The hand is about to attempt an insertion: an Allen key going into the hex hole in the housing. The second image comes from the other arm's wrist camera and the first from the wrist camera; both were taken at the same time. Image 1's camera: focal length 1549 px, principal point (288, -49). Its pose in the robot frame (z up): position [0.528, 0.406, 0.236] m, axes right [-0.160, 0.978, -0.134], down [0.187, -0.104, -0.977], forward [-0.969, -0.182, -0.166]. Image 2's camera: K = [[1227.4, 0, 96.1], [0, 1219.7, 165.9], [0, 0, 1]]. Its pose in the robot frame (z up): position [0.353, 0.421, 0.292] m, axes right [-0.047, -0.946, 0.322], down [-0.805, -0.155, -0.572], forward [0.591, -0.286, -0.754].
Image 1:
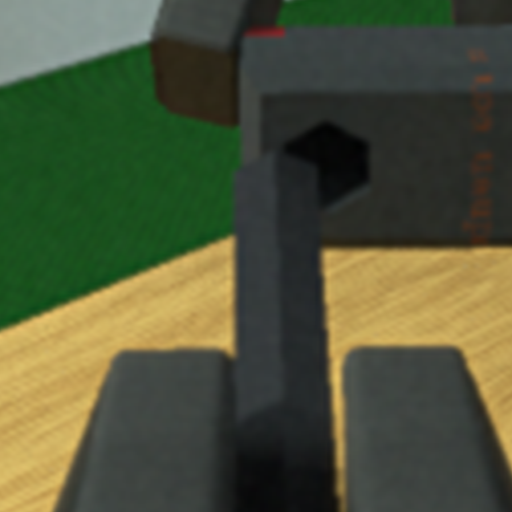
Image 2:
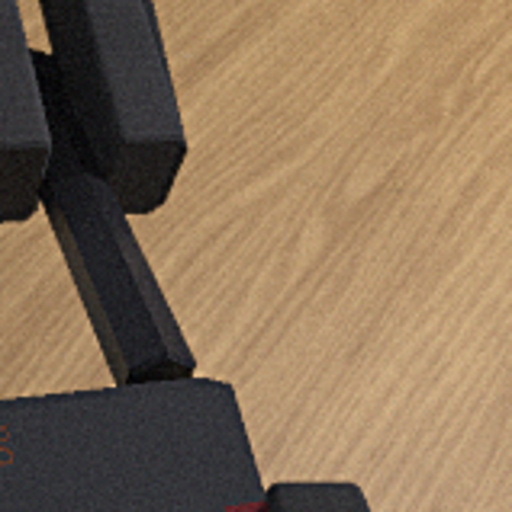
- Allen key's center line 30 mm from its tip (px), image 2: (75, 193)
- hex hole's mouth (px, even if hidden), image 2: (124, 417)

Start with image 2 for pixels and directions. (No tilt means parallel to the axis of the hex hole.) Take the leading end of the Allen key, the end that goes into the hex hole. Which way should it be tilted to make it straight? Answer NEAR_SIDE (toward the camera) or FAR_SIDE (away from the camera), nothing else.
FAR_SIDE

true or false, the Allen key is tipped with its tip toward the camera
true
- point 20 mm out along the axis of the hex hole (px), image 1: (334, 257)
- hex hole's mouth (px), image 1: (326, 167)
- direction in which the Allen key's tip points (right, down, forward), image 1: [-0.03, -0.48, 0.88]

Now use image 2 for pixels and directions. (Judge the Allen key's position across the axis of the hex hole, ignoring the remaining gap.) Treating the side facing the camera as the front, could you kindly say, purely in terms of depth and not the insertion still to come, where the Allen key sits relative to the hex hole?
Behind it

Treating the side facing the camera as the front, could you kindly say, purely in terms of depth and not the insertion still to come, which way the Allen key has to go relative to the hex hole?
Toward the front
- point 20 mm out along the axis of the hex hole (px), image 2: (80, 235)
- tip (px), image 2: (160, 384)
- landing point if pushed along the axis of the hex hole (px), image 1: (276, 172)
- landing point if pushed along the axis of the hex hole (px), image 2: (168, 413)
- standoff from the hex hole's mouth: 3.0 mm
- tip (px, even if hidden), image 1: (276, 184)
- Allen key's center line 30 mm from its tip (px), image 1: (286, 455)

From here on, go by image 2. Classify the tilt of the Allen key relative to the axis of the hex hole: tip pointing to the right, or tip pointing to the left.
right

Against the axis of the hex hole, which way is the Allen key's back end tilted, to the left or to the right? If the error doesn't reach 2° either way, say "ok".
left

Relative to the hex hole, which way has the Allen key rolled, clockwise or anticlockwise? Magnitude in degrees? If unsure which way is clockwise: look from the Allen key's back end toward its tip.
anticlockwise, 3°

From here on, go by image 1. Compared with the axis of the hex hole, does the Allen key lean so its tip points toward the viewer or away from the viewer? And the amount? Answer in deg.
toward, 18°

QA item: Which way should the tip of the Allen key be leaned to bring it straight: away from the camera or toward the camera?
The tip should be leaned 18° away from the camera.

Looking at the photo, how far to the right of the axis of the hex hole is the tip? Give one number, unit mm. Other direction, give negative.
-4.3

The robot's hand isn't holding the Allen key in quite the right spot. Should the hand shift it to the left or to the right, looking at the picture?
It should shift it to the right.
